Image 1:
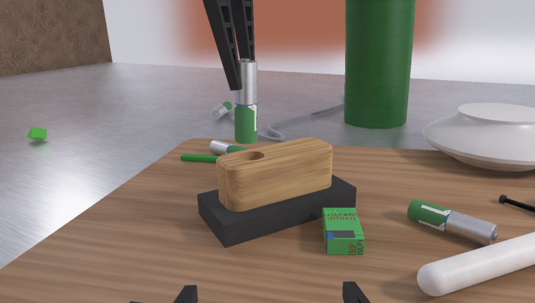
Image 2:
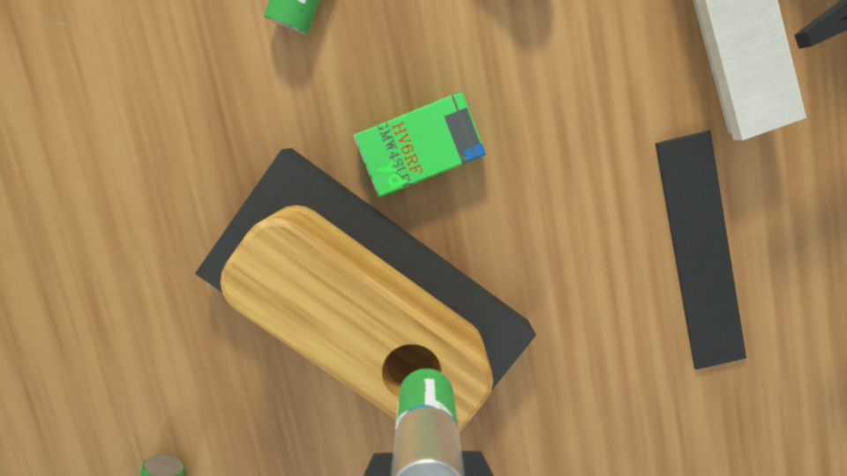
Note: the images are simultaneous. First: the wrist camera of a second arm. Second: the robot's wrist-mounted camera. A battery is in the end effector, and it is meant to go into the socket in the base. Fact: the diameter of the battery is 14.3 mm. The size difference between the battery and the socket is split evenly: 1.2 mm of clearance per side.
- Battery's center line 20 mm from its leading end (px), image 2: x=427, y=427

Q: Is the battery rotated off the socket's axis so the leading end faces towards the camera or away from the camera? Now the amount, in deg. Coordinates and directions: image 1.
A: 1° away
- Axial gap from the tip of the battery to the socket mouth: 11.4 mm
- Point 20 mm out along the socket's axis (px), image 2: x=410, y=403
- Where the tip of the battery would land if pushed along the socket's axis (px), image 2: x=426, y=377

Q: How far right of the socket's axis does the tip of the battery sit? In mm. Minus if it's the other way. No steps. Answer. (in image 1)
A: -3.2

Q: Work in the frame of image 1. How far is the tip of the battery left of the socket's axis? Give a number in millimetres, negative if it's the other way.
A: 3.2

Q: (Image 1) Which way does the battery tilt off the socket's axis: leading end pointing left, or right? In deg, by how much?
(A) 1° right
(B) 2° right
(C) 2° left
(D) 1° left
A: C

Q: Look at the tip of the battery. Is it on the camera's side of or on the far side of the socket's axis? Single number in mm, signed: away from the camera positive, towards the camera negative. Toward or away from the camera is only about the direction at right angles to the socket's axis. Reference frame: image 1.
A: -2.8
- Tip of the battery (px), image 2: x=426, y=394
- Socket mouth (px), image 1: x=251, y=155
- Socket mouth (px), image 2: x=411, y=372
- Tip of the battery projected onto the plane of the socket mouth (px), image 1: x=246, y=157
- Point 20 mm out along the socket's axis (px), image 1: x=250, y=126
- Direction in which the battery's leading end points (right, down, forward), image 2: [0.00, -0.13, 0.99]
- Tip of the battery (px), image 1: x=246, y=140
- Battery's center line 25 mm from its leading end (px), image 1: x=245, y=102
